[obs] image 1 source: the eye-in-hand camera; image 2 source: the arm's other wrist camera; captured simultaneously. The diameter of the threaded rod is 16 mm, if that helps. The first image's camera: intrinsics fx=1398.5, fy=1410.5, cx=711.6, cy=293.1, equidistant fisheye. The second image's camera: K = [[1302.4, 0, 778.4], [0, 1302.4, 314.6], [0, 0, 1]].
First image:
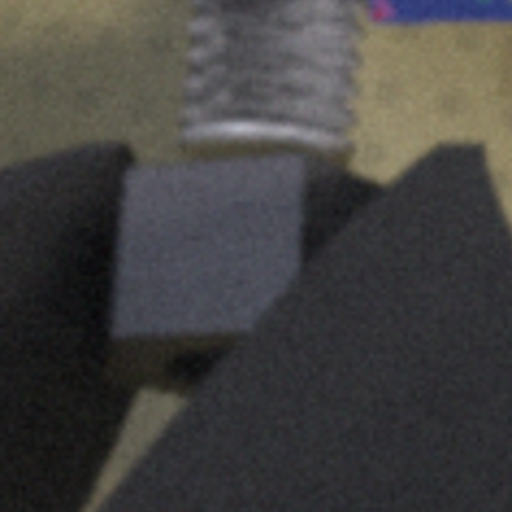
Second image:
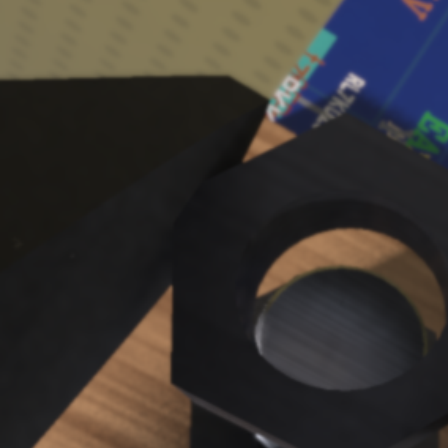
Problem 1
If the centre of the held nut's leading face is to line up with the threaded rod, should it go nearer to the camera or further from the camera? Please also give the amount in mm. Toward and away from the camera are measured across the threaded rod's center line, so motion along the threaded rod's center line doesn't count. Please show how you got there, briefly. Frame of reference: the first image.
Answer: The first image: leading end at (268, 214), threaded rod at (263, 158)
The second image: leading end at (351, 317), threaded rod at (344, 342)
Let g be the gap along the axis, d the offset away from the first image's camera, and s the offset to the right in the first image
s ≈ 0.9 mm
In the first image it looks 4.6 mm out along the axis: 0.98 g + 0.22 d = 4.6
In the second image it looks 2.3 mm out along the axis: 0.26 g + 0.86 d + 0.45 s = 2.3
Solving: g = 4.5 mm, d = 0.8 mm
Answer: Nearer, 0.8 mm
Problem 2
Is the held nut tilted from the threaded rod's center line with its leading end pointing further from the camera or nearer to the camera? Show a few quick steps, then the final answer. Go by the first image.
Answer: If it were straight, the held nut would be seen about 80° from end-on
It's seen about 70° from end-on
Its back end leans 80 - 70 = 10° nearer to the camera, so its leading end points further from the camera
Answer: Further
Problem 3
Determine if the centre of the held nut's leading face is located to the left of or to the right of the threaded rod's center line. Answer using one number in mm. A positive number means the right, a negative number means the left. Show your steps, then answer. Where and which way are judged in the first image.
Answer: Leading end at (268, 214), threaded rod at (263, 158)
Gap along the axis ≈ 4.5 mm
Pushed straight on, it lands at (273, 162)
Its miss has a component of 10.2 px to the right
Scale that way ≈ 11.64 px/mm
Offset = 10.2 / 11.64 = 0.9 mm
Answer: +0.9
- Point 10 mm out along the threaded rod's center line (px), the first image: (253, 277)
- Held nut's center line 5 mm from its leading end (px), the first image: (265, 271)
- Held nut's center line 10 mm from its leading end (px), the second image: (347, 296)
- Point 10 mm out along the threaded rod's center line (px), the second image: (357, 315)
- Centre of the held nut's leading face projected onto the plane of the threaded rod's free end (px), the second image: (345, 330)
